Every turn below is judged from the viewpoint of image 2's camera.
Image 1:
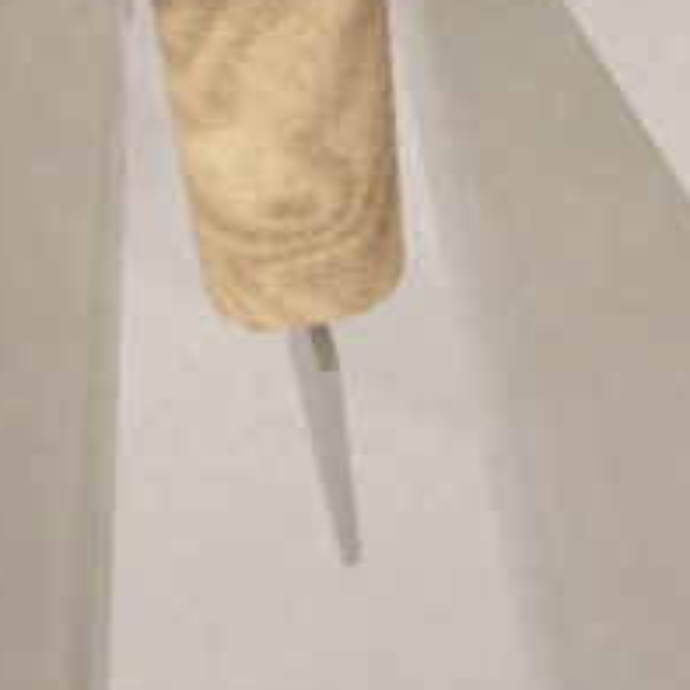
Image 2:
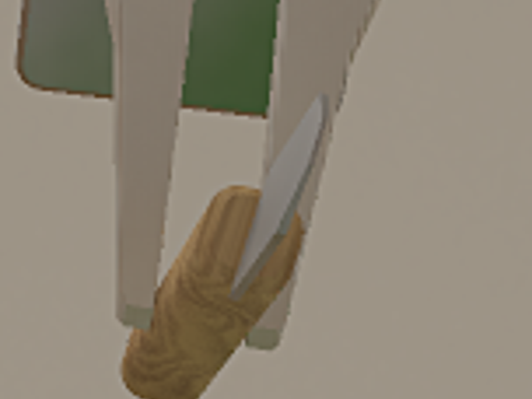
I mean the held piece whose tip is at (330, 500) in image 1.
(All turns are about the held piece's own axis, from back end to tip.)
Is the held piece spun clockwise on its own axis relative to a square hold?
Yes
